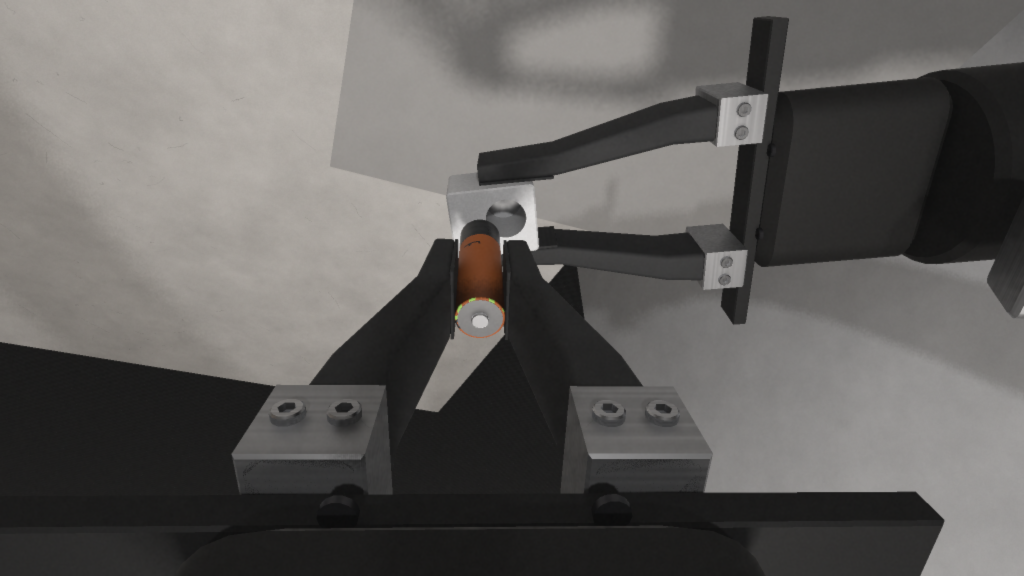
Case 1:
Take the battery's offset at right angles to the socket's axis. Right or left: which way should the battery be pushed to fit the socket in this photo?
It should be pushed to the right.

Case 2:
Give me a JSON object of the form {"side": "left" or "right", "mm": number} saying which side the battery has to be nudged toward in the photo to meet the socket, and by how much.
{"side": "right", "mm": 10}

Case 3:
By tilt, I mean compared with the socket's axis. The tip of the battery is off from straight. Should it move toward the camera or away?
away

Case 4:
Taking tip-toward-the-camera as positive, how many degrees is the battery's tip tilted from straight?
4.0 degrees
